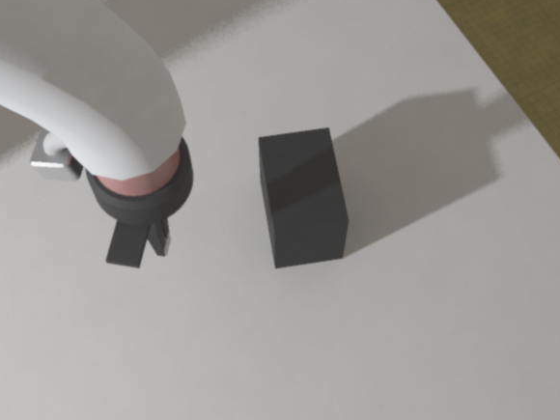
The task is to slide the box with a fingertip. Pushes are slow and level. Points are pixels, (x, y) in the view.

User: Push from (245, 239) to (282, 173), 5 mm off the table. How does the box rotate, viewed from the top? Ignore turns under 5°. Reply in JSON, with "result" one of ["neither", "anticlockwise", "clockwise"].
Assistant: {"result": "clockwise"}
